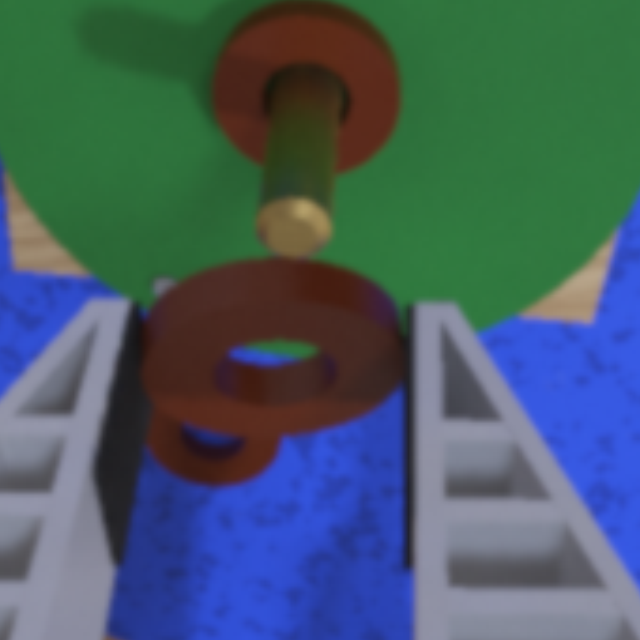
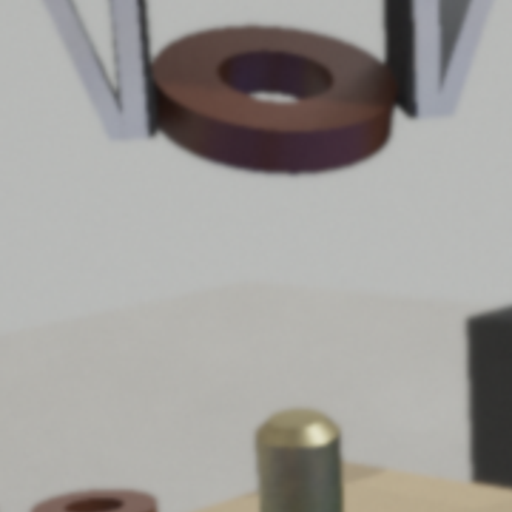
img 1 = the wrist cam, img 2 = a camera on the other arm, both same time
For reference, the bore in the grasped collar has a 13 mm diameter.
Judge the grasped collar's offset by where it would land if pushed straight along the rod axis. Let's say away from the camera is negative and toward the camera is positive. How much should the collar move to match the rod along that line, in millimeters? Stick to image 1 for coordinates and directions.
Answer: -12.0 mm
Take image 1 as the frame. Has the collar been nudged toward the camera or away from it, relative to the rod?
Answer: Toward it
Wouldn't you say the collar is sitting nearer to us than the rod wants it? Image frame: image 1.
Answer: Yes
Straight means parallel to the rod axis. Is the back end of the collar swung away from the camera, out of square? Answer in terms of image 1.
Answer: Yes
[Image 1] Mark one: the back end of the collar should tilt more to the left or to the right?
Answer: left
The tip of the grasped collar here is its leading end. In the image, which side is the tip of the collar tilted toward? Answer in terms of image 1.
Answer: Left
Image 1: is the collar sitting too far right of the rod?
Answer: no
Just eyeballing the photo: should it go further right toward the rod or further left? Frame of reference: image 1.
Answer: It should go further right.
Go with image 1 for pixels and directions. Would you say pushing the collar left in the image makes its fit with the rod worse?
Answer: Yes
